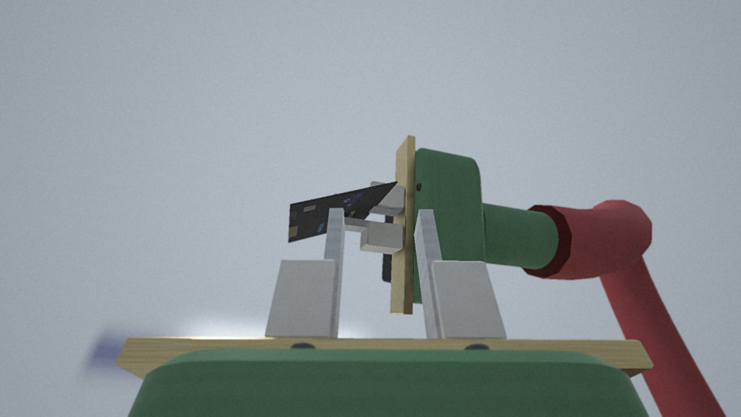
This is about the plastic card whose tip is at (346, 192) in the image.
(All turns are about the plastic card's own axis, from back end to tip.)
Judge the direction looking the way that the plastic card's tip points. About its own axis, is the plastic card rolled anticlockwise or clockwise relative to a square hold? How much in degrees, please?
22° clockwise
